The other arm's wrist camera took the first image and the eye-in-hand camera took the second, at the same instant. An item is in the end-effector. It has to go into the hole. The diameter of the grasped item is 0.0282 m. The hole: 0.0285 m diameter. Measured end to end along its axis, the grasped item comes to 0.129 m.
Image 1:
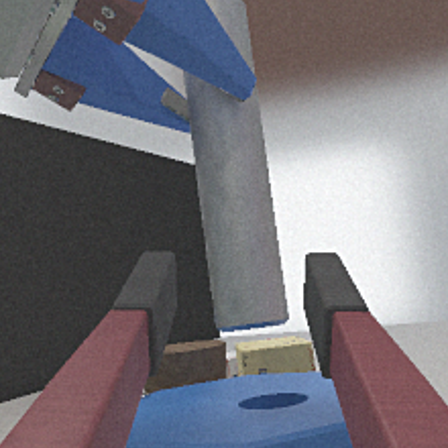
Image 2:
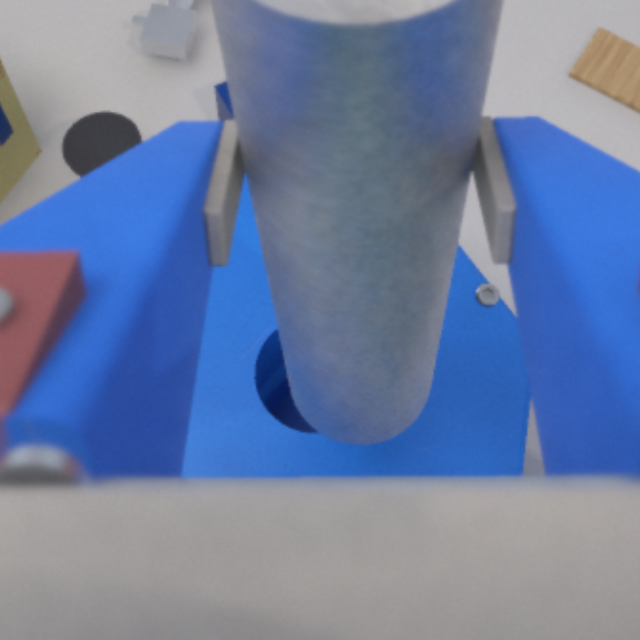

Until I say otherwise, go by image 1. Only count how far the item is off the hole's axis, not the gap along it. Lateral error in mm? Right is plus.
-4.3 mm
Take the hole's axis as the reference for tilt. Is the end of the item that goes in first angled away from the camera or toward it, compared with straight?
toward
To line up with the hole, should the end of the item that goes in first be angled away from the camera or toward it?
away
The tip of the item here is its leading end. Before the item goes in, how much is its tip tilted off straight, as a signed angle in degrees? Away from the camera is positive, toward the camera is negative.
-4°
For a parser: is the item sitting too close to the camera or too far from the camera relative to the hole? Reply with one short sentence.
It is too close to the camera.
